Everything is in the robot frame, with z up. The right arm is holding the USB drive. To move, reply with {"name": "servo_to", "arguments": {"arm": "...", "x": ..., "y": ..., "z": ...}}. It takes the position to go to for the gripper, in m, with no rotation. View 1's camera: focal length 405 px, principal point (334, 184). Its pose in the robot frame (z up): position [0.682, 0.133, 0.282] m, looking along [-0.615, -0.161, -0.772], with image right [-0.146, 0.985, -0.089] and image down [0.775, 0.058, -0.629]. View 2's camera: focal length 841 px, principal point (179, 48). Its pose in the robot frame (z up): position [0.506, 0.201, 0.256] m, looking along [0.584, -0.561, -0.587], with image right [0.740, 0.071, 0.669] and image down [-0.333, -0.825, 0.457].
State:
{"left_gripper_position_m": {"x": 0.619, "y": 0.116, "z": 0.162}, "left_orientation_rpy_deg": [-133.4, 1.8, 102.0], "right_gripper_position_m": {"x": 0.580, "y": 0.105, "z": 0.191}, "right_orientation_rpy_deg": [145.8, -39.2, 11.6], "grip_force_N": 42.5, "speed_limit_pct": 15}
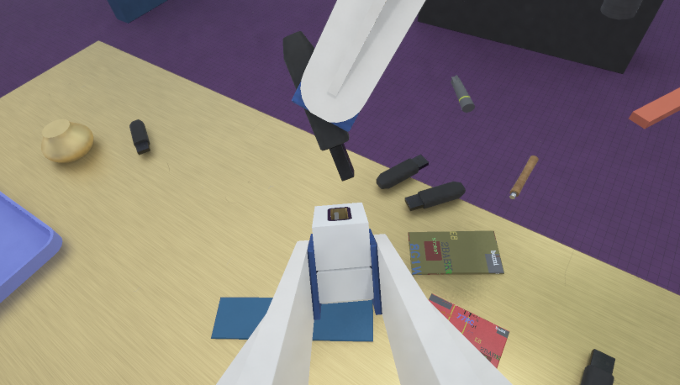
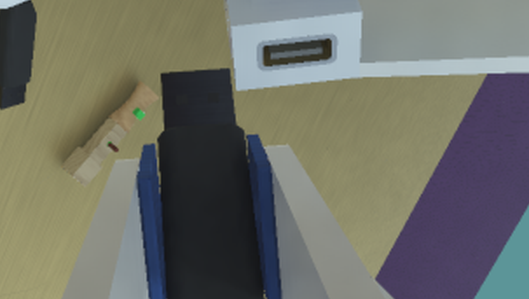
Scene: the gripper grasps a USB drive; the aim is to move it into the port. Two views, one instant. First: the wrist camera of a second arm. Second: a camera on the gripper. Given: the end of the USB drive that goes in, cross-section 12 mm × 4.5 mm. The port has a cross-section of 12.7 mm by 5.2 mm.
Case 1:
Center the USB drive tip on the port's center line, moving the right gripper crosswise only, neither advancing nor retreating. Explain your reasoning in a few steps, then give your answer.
Now at {"x": 0.580, "y": 0.105, "z": 0.191}
Move by {"x": 0.015, "y": -0.001, "z": 0.012}
x: 0.580 + 0.015 = 0.595
y: 0.105 - 0.001 = 0.104
z: 0.191 + 0.012 = 0.203
Final answer: {"name": "servo_to", "arguments": {"arm": "right", "x": 0.595, "y": 0.104, "z": 0.203}}

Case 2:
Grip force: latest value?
42.5 N
